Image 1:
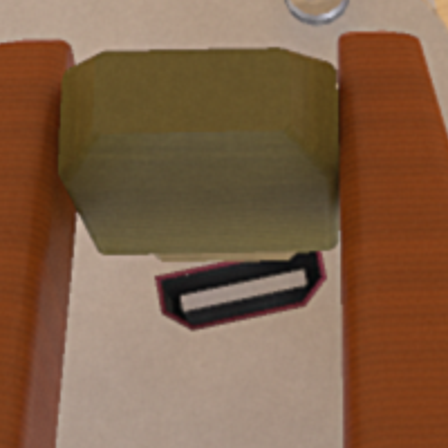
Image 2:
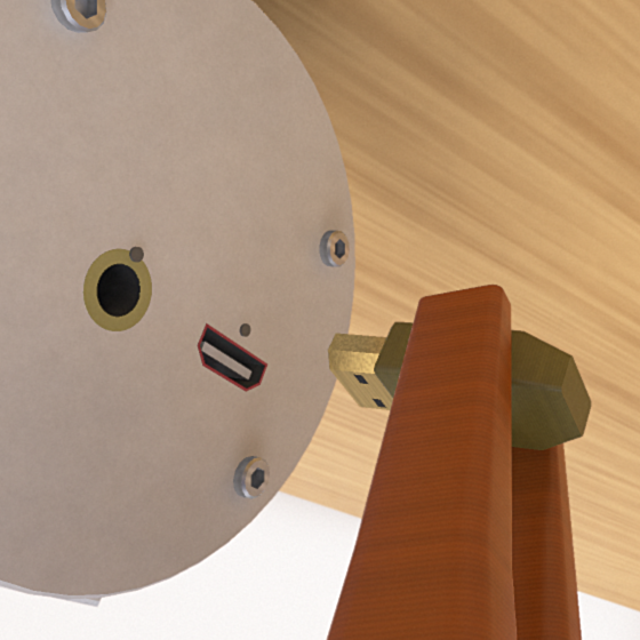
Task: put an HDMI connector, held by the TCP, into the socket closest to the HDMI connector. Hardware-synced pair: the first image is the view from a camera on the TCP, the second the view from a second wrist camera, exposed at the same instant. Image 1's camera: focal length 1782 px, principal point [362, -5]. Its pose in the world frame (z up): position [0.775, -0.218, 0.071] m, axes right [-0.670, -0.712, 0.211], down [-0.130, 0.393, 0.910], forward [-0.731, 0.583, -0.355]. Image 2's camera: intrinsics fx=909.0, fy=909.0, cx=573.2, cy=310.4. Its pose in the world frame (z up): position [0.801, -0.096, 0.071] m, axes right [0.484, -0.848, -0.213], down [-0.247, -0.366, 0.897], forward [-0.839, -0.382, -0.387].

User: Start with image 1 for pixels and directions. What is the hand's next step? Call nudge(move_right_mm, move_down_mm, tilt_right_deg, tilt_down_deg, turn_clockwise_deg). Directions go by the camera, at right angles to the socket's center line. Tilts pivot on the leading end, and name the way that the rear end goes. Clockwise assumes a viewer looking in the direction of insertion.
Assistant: nudge(-0.1, 0.0, -1, 1, -11)
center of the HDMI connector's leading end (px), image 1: [225, 233]
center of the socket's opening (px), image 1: [243, 288]
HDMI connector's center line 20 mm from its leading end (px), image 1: [207, 157]
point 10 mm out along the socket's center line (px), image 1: [234, 263]
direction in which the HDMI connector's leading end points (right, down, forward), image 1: [-0.01, 0.38, 0.92]
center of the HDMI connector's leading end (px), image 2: [349, 374]
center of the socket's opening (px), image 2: [231, 361]
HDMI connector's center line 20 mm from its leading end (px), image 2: [479, 387]
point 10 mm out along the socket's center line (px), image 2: [287, 367]
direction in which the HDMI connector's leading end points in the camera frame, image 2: [-0.94, -0.06, 0.33]
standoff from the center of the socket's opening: 21 mm
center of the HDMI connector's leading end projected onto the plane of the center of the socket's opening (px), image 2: [231, 361]
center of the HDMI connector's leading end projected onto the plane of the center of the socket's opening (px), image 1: [243, 288]
